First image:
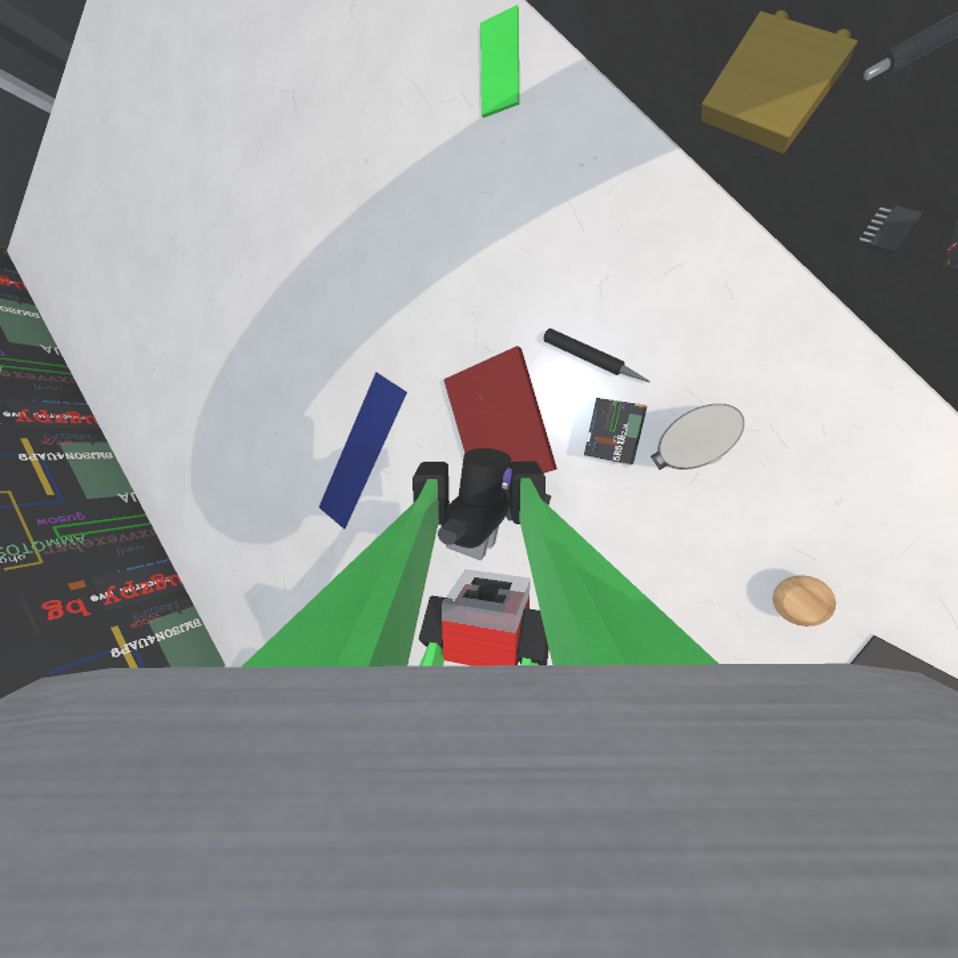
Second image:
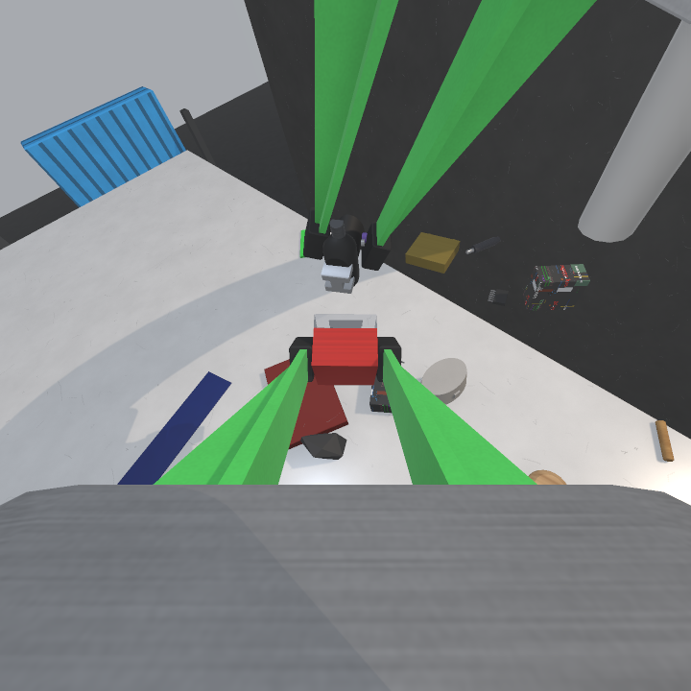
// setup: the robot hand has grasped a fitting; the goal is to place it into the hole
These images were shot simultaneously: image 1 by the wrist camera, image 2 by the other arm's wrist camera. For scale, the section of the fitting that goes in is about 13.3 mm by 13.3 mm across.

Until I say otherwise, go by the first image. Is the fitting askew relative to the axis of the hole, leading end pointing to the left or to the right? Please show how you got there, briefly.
Leading end at (470, 546)
30 mm back along its center line: (486, 466)
If it were straight, that would be at (469, 462)
The difference has a component of 16.5 px to the right
At about 3.08 px/mm, that's 16.5 / 3.08 = 5.4 mm
Its rear end leans asin(5.4 / 30) = 10° that way, so its leading end points to the left
So: Left

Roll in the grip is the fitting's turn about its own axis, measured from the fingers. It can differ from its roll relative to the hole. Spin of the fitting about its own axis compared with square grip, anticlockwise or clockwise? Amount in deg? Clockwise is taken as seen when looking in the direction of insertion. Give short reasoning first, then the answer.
Across its leading end, its midline runs from (454, 540) to (487, 552)
Square in the fingers, that would run from (452, 543) to (488, 549)
So it's rolled about 23° clockwise
So: Clockwise, 23 deg

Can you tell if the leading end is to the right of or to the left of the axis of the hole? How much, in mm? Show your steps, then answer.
Leading end at (470, 546), hole at (488, 589)
Gap along the axis ≈ 19.6 mm
Pushed straight in, it lands at (471, 596)
Its miss has a component of 16.8 px to the left
Scale that way ≈ 2.73 px/mm
Offset = 16.8 / 2.73 = 6.2 mm
So: Left, 6.2 mm

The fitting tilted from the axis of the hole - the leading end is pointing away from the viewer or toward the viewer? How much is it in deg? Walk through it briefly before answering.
Leading end at (470, 546)
30 mm back along its center line: (486, 466)
If it were straight, that would be at (469, 462)
The difference has a component of 2.1 px toward the viewer
At about 0.75 px/mm, that's 2.1 / 0.75 = 2.8 mm
Its rear end leans asin(2.8 / 30) = 5° that way, so its leading end points away from the viewer
So: Away, 5 deg

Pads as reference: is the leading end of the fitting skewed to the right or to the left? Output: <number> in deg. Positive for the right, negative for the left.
-10

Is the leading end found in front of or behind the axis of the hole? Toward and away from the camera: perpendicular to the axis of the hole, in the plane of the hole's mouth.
In front
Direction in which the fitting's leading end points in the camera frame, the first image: [-0.17, 0.91, 0.38]
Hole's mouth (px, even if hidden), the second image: (345, 327)
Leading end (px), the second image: (336, 285)
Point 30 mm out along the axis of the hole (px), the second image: (346, 275)
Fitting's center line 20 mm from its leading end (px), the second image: (345, 251)
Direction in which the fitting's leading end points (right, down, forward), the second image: [-0.21, 0.92, -0.34]
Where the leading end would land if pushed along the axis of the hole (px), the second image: (335, 321)
